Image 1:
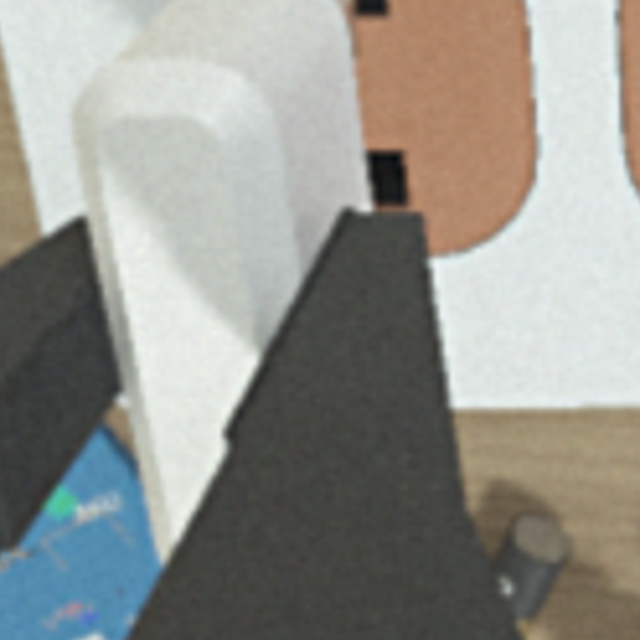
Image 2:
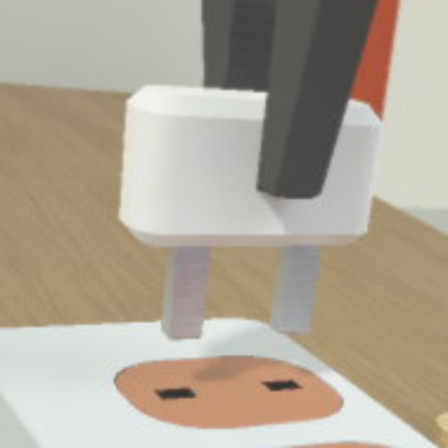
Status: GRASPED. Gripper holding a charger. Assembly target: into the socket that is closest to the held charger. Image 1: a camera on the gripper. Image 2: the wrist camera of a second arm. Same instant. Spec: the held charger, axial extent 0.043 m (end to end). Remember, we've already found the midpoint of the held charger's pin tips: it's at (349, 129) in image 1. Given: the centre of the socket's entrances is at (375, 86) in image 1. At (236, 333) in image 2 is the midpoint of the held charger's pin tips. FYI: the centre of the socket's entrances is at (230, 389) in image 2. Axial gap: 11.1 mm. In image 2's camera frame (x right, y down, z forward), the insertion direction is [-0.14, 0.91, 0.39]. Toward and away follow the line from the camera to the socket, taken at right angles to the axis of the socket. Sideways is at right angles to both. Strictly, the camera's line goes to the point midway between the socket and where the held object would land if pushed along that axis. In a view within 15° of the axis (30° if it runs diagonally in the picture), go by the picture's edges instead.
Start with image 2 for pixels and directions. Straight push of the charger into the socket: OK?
Yes. It's lined up and straight, so guide it straight in.
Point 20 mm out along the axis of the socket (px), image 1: (325, 169)
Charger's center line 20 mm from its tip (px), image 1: (291, 225)
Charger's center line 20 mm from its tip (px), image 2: (248, 227)
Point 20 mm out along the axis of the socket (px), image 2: (241, 287)
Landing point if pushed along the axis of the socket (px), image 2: (230, 389)
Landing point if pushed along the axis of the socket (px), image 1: (375, 86)
